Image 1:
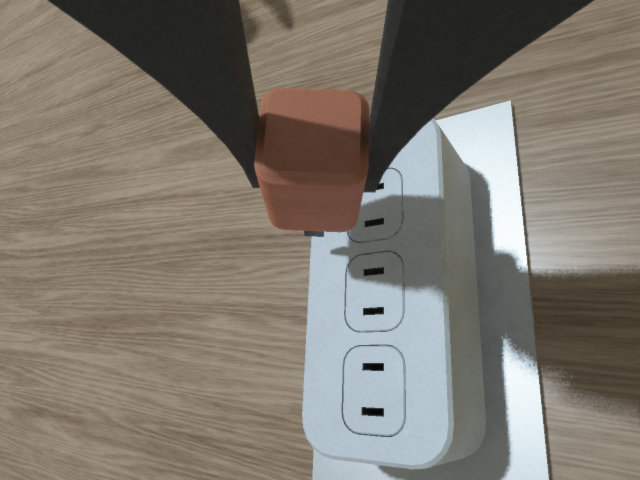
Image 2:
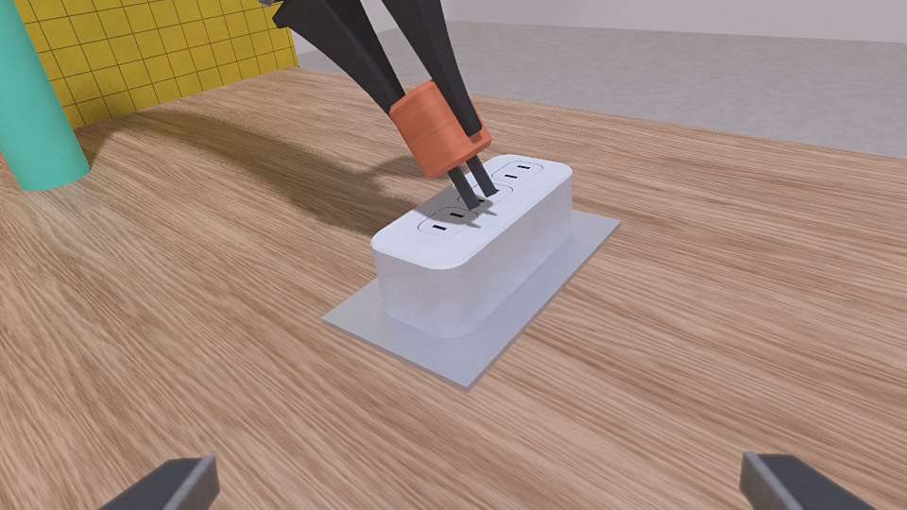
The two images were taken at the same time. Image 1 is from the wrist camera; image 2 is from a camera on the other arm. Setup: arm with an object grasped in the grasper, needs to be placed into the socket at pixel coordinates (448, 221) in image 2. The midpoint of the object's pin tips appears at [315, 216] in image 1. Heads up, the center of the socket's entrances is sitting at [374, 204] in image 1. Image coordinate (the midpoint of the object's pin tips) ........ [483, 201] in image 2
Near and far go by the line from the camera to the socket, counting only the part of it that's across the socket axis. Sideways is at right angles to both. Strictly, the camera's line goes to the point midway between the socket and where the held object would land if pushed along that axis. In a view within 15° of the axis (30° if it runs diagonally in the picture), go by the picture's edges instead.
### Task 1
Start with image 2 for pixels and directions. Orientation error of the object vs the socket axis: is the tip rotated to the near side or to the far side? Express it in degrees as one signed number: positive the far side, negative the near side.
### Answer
-20
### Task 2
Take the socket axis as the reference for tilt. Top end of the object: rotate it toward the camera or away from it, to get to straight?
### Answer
Toward
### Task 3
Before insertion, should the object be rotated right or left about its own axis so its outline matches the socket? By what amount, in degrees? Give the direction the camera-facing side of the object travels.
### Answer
0 degrees
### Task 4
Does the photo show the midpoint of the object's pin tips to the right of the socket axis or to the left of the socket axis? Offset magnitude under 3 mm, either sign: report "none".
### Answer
Right
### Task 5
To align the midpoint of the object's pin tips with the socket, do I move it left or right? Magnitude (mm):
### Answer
16.1 mm left
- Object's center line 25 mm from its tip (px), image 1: [314, 183]
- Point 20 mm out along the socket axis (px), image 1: [345, 181]
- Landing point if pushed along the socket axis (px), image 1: [331, 227]
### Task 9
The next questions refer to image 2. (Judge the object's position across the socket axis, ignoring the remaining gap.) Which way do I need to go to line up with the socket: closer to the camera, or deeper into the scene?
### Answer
Deeper into the scene.
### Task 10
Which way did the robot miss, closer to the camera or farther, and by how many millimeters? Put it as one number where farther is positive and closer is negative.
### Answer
-5.7 mm
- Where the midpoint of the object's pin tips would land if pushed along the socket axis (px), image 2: [485, 224]
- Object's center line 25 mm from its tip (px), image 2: [454, 149]
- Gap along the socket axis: 11.0 mm
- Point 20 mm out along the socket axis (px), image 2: [443, 179]
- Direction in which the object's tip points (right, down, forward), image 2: [0.50, 0.85, 0.17]
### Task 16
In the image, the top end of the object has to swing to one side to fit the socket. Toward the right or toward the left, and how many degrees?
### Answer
Toward the right, 25°
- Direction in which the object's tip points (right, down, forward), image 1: [0.01, 0.33, 0.94]
